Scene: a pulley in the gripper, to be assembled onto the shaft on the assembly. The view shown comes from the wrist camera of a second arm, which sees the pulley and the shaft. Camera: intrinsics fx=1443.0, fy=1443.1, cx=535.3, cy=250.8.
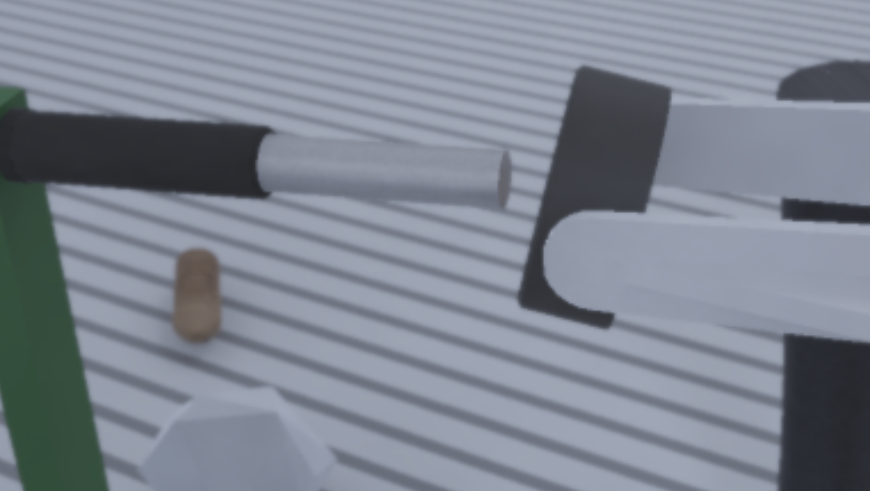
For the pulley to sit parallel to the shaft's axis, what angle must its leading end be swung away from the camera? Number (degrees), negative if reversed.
+10
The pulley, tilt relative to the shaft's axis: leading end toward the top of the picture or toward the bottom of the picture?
Up
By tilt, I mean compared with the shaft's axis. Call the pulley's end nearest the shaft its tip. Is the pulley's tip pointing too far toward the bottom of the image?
No
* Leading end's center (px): [546, 185]
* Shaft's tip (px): [505, 179]
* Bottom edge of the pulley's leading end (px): [515, 306]
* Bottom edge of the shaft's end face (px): [502, 209]
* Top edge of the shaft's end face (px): [507, 149]
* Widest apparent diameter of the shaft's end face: 60 px
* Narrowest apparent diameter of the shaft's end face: 13 px
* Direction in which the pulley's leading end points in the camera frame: [-0.97, -0.25, 0.01]
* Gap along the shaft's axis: 6.4 mm
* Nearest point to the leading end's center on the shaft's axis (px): [548, 182]
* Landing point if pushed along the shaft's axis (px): [502, 182]
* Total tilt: 14 degrees
